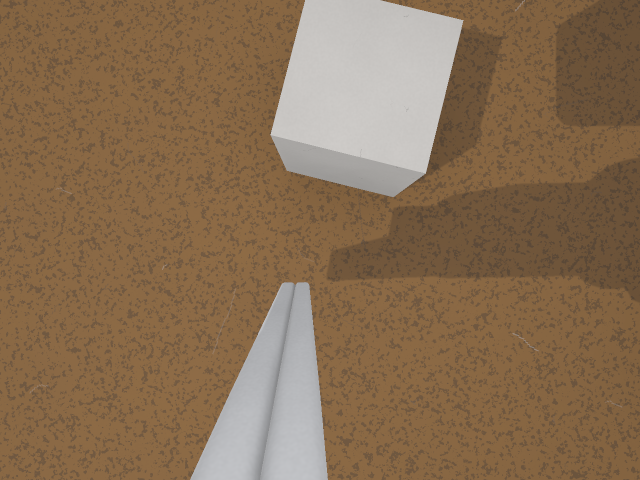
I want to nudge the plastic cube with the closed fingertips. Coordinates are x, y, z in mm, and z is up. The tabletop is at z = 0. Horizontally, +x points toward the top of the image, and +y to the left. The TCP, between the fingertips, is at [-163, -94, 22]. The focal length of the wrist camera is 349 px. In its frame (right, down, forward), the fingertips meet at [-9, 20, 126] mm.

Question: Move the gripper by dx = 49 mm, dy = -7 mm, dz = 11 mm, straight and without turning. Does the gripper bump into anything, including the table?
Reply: Yes
